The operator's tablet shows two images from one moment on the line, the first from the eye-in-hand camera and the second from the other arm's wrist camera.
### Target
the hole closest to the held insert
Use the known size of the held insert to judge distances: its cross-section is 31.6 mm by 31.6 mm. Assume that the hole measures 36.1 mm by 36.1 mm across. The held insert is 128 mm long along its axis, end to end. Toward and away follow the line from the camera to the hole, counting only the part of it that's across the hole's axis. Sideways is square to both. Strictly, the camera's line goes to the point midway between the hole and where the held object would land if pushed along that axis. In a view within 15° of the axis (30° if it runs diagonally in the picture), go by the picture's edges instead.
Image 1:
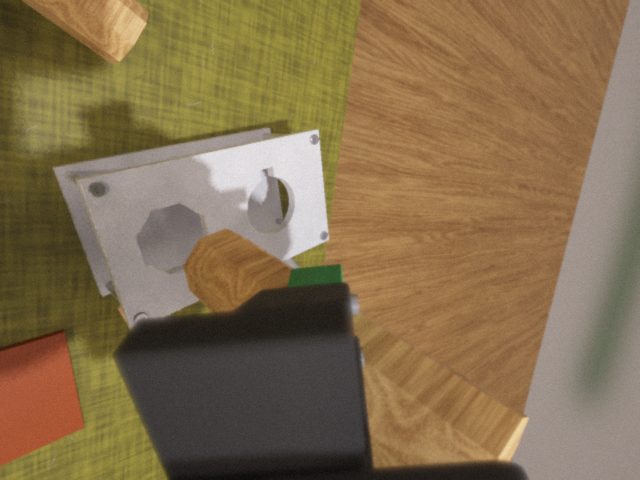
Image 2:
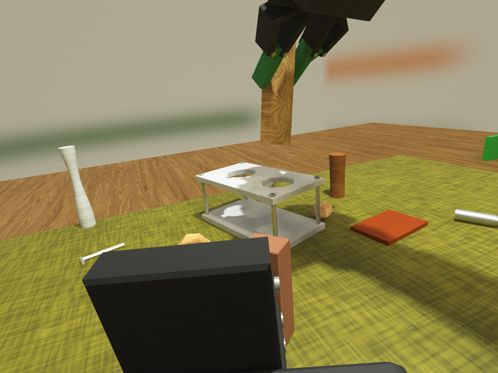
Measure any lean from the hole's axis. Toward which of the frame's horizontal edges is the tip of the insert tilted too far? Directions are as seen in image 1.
Toward the top edge

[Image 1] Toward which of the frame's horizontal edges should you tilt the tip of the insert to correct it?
Toward the bottom edge

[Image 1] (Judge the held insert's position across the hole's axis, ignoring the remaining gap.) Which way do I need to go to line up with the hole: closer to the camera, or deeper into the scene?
Closer to the camera.

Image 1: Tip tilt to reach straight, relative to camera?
6° away from the camera.

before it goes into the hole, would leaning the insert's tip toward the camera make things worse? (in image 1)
yes
